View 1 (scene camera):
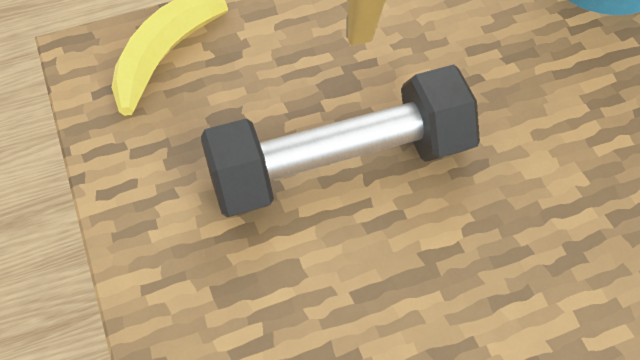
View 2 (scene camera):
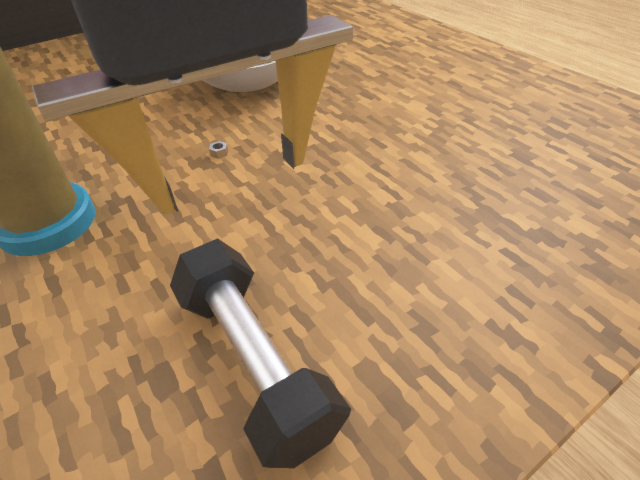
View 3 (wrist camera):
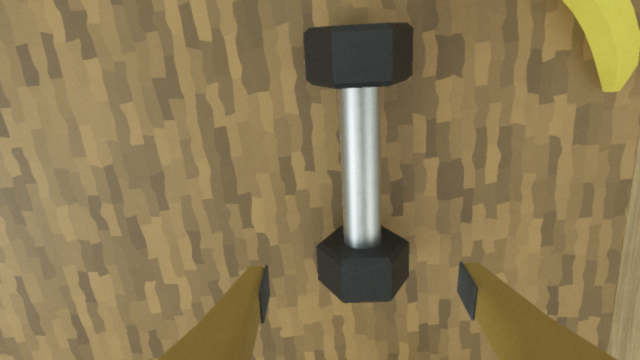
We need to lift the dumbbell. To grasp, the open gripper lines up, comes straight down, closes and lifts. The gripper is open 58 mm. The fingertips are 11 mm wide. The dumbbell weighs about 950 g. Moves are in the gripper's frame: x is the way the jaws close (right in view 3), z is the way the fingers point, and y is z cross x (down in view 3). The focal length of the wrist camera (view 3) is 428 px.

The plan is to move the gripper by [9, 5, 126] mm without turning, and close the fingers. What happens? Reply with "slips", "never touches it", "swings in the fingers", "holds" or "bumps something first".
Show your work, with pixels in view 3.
Open fingertips: [311, 170] and [409, 167]
Their height above the table: 35 mm
Way in: clear.
The fingers overlap it by 4 mm from their tips.
They meet a corner or a slope.
That's too steep for friction to hold.
Answer: slips
